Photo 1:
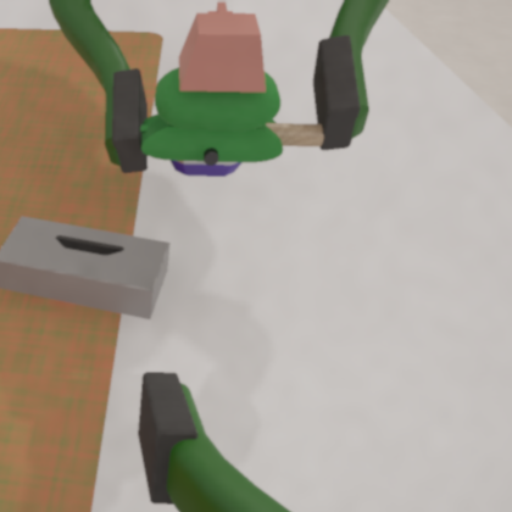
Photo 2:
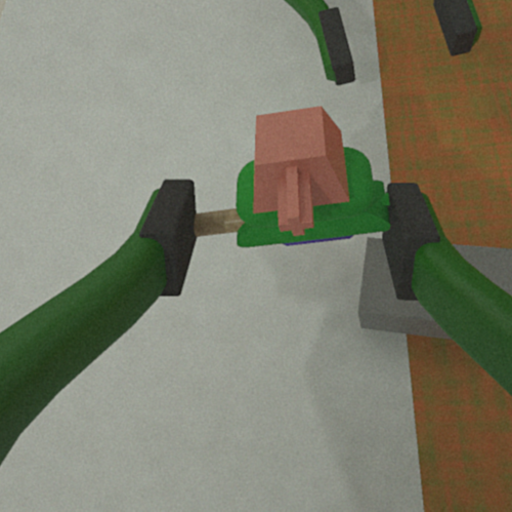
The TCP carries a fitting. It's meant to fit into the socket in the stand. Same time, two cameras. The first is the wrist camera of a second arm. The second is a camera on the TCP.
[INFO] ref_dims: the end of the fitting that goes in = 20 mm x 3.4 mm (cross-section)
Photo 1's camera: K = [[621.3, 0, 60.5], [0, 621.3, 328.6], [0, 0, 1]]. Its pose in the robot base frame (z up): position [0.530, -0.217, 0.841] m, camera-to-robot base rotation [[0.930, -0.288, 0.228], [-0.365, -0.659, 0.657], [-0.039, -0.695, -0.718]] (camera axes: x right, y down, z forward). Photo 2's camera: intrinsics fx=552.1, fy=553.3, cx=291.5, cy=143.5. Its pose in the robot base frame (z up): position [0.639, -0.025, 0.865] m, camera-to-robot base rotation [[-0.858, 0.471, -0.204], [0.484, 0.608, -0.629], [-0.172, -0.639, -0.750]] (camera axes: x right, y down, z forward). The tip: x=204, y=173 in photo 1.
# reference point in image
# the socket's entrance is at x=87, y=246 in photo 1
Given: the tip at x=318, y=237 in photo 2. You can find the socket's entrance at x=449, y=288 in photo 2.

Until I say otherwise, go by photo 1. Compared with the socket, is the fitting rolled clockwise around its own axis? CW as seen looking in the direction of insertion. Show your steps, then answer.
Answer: Across its tip, its midline runs from x=175, y=172 to x=234, y=174
Matched to the socket, that would run from x=176, y=169 to x=233, y=178
So it's rolled about 13° counterclockwise
Final answer: No
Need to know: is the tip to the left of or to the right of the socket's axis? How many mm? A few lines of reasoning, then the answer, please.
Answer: Tip at x=204, y=173, socket at x=87, y=246
Gap along the axis ≈ 28.9 mm
Pushed straight in, it lands at x=192, y=256
Its miss has a component of 105.2 px right
Scale that way ≈ 3.27 px/mm
Offset = 105.2 / 3.27 = 32.2 mm
Final answer: 32.2 mm right
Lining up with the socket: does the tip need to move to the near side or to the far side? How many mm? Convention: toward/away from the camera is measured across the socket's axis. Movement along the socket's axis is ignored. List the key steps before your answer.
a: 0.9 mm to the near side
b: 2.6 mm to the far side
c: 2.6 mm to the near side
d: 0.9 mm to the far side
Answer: Photo 1: tip at x=204, y=173, socket at x=87, y=246
Photo 2: tip at x=318, y=237, socket at x=449, y=288
Let g be the gap along the axis, d the offset away from photo 1's camera, and s the offset to the right in photo 1
s ≈ 32.1 mm
In photo 1 it looks 18.9 mm out along the axis: 0.78 g + 0.62 d - 0.07 s = 18.9
In photo 2 it looks 7.1 mm out along the axis: 0.43 g - 0.87 d - 0.24 s = 7.1
Solving: g = 29.2 mm, d = -2.6 mm
Final answer: b
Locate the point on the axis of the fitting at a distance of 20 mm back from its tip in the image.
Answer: x=215, y=102
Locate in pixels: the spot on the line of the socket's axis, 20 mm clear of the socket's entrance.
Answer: x=87, y=191
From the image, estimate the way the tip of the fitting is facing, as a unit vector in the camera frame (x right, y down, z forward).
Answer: [0.03, 0.69, 0.72]
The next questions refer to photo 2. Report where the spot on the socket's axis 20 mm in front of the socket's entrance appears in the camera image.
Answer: x=452, y=252
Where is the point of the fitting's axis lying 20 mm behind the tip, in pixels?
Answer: x=304, y=190
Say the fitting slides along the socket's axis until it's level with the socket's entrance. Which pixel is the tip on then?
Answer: x=331, y=289
